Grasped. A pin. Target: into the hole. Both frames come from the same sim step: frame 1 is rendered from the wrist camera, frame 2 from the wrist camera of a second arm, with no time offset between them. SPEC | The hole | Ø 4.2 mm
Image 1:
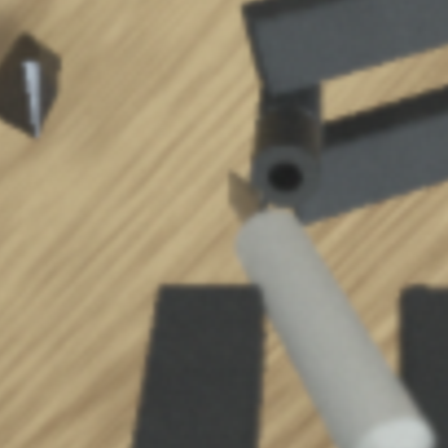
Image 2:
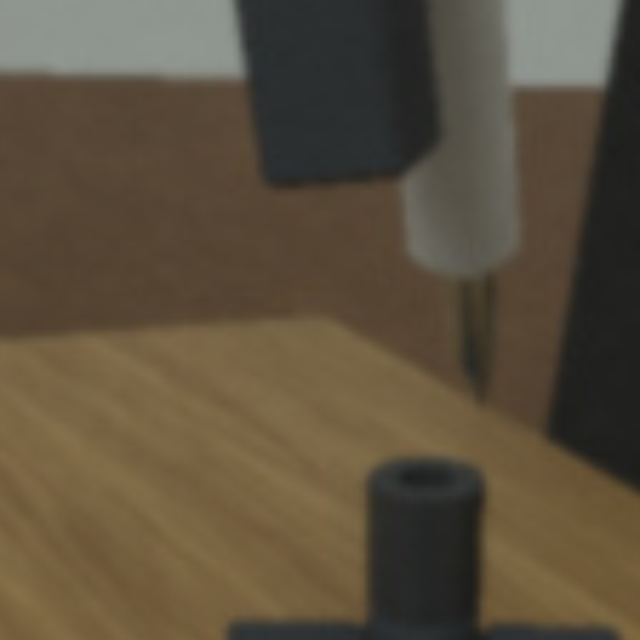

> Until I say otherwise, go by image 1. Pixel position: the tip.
[229, 172]

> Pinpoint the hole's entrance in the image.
[284, 177]

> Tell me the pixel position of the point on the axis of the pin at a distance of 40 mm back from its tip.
[354, 389]

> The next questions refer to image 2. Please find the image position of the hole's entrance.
[426, 477]

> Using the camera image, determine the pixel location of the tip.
[479, 405]

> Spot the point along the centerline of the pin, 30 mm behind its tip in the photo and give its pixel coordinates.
[446, 41]

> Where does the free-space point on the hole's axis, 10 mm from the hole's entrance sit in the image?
[428, 347]

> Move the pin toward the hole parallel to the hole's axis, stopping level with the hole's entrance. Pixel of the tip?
[477, 451]

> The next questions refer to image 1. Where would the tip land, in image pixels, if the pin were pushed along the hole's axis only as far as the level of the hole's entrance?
[232, 156]

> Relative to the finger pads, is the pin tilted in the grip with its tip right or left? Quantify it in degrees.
left, 21 degrees

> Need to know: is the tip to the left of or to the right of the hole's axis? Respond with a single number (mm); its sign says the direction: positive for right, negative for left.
-6.5

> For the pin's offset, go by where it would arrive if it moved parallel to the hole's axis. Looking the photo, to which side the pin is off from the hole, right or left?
Left

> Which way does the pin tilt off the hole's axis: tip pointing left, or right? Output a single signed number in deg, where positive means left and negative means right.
21

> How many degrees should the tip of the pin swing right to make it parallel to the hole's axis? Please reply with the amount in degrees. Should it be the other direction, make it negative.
21

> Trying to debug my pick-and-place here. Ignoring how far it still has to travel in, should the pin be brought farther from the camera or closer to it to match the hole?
Farther

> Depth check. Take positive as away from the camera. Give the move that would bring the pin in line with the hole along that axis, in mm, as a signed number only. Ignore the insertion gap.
+1.9

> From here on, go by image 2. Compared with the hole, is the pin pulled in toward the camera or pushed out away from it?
Pushed out

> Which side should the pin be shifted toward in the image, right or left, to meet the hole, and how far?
Left, 3.8 mm

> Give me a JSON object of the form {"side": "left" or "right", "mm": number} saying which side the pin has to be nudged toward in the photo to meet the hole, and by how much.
{"side": "left", "mm": 3.8}
